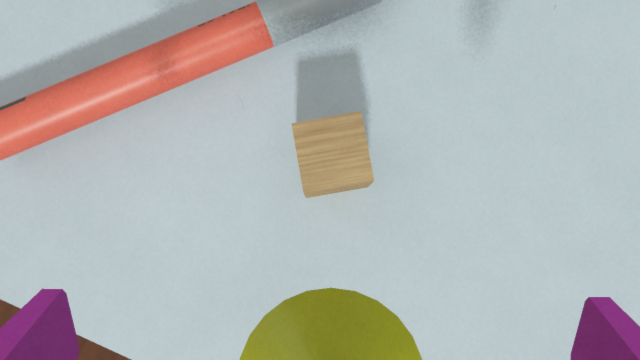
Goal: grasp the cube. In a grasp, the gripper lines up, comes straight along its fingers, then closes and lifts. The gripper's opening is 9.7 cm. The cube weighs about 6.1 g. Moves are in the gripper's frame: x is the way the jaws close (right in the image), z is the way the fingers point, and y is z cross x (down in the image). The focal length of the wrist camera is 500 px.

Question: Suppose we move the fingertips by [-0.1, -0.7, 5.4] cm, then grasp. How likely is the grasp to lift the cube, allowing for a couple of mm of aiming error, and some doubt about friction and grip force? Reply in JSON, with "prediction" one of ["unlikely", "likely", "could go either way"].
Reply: {"prediction": "unlikely"}
